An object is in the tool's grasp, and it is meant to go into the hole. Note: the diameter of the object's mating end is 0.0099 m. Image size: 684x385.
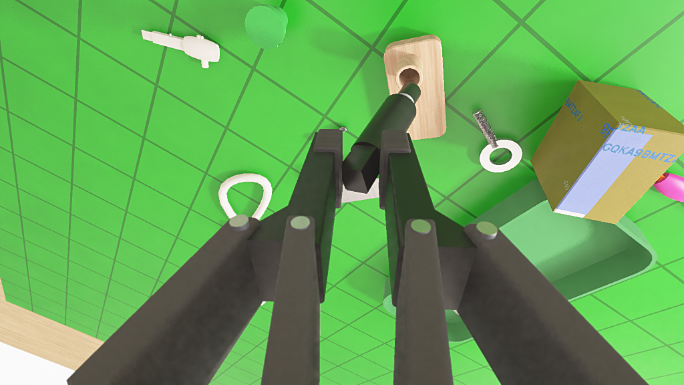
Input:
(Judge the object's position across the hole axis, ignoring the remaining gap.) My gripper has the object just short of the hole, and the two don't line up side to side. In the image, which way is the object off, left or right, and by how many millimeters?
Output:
Right, 1.6 mm
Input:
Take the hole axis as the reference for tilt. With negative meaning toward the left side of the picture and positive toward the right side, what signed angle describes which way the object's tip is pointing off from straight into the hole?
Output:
+18°
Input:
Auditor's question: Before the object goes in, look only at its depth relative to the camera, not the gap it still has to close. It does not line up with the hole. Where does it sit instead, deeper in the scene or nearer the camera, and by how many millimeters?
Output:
Deeper in the scene, 0.8 mm
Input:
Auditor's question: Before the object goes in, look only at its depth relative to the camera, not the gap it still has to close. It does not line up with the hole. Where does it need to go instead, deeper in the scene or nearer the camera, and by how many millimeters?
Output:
Nearer the camera, 0.8 mm
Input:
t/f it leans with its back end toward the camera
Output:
false
